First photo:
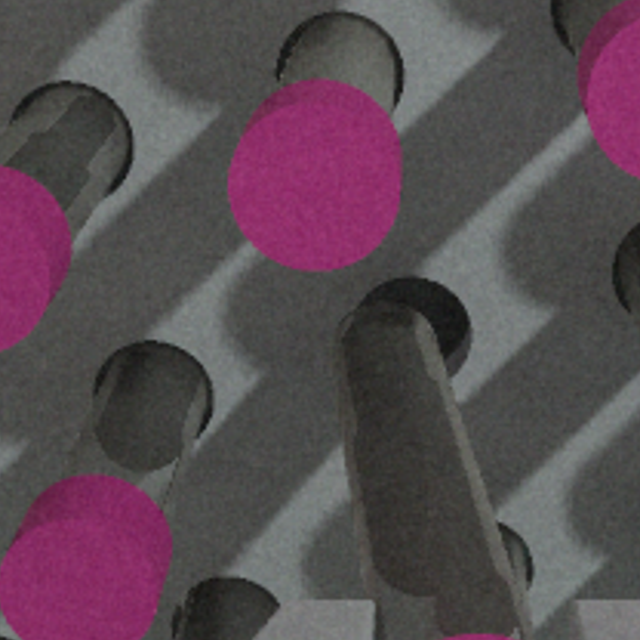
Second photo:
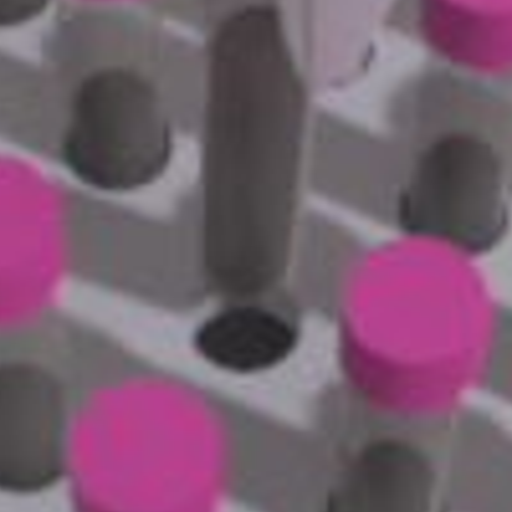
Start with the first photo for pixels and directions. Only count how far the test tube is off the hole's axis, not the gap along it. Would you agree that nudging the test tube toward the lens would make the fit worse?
Yes
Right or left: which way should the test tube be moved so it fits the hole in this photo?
right
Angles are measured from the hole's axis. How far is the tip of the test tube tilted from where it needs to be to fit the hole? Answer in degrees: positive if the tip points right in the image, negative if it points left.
-6°
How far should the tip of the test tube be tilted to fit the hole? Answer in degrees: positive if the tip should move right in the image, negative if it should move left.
+6°
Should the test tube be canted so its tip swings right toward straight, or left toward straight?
Right
